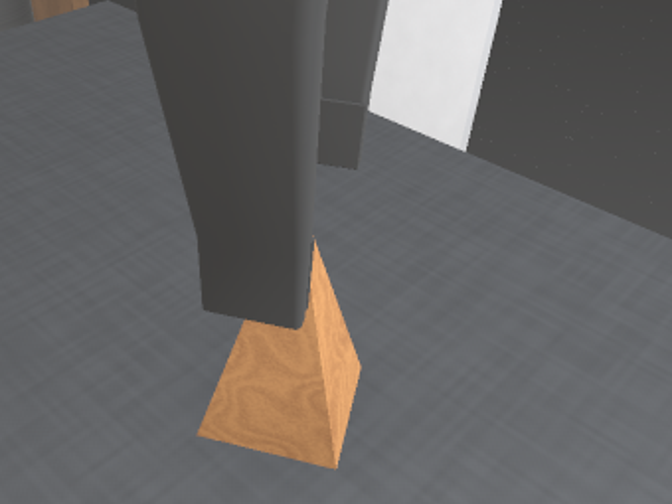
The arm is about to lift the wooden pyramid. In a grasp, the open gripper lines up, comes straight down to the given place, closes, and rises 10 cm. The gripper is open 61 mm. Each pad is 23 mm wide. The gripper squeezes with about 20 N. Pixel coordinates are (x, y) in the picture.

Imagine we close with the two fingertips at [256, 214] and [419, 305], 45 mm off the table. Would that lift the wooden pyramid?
No
